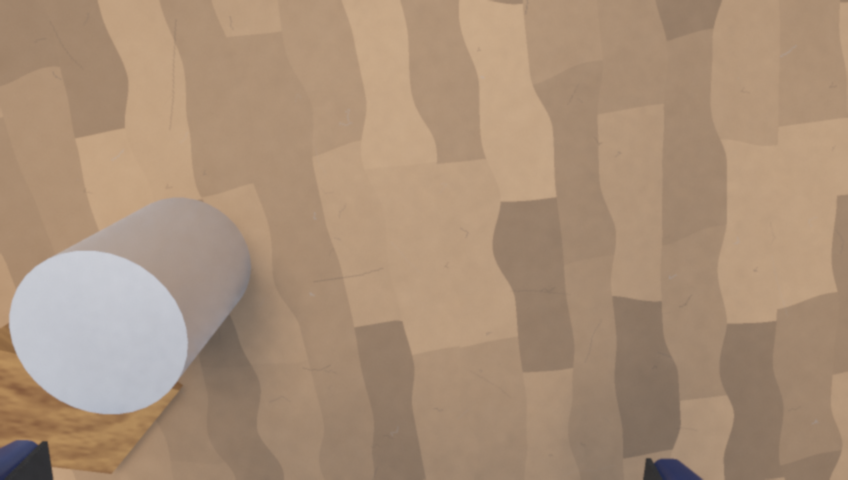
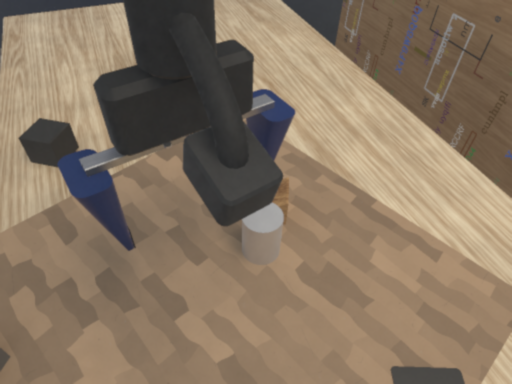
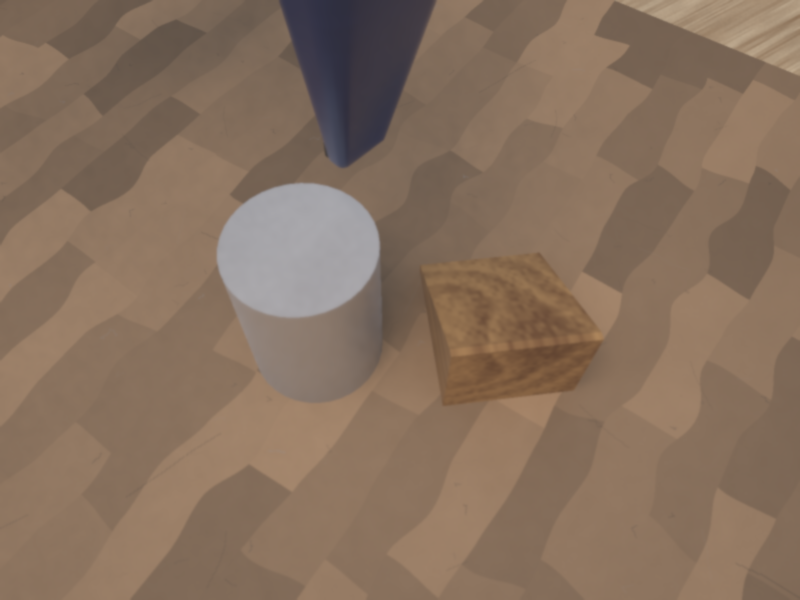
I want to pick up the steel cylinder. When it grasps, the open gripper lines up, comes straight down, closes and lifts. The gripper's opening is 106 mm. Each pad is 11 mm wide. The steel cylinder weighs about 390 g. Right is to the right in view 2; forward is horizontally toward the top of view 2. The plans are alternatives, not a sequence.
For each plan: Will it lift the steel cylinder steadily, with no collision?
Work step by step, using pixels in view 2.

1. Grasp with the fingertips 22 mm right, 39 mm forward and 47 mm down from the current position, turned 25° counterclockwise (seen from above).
Open fingertips: (194, 253) and (256, 181)
Their height above the table: 23 mm
Way in: clear.
Between the pads: nothing. They close 15 mm to the side of it.
Answer: No.

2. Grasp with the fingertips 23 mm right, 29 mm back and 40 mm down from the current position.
Open fingertips: (165, 304) and (277, 243)
Their height above the table: 30 mm
Way in: a finger hits the steel cylinder at (278, 228).
Answer: No.

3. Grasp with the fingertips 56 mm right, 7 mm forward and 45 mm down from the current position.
Open fingertips: (213, 268) and (310, 216)
Their height above the table: 25 mm
Way in: clear.
The fingers overlap it by 24 mm from their tips.
Width at the pads: 34 mm
Once gripped, the pads press on it about 10° from head-on.
Weight: about 390 g
Center of mass: (261, 233), 9 mm horizontally from the middle of where it's gripped
The pads can hold that.
Answer: Yes.

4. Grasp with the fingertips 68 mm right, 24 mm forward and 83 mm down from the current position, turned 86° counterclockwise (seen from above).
Open fingertips: (249, 214) and (304, 292)
Their height above the table: -13 mm
Way in: a finger hits the wedge at (253, 198).
Answer: No.
